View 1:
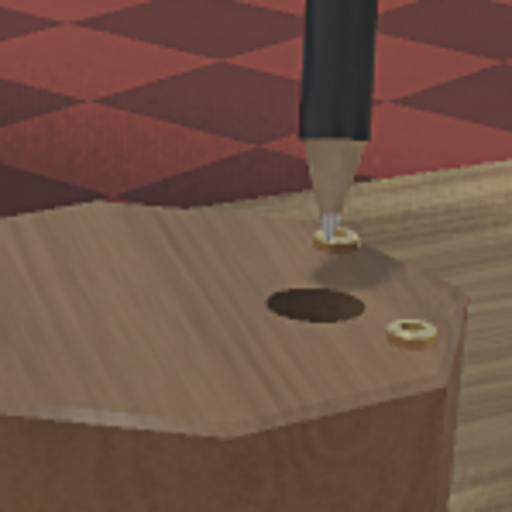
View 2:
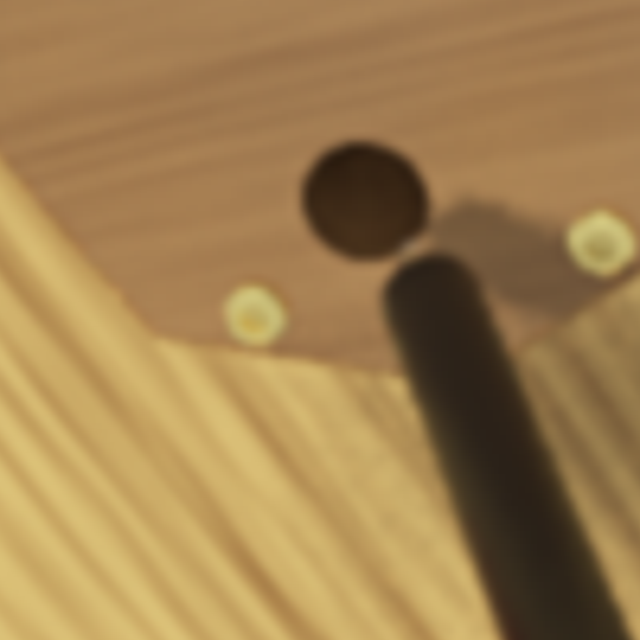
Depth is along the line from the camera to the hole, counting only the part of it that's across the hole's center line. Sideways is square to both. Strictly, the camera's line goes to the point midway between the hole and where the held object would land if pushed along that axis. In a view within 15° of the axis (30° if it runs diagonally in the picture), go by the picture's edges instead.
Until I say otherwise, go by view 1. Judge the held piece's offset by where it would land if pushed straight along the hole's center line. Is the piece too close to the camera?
No.
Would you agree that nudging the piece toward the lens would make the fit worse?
No
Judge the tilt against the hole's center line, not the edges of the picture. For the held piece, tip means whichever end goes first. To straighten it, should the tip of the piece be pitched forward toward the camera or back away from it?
The tip should be pitched back away from the camera.
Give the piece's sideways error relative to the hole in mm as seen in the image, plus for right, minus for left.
+1.0 mm
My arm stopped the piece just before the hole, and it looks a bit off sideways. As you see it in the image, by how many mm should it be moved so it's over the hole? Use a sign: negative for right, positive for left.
+1.0 mm
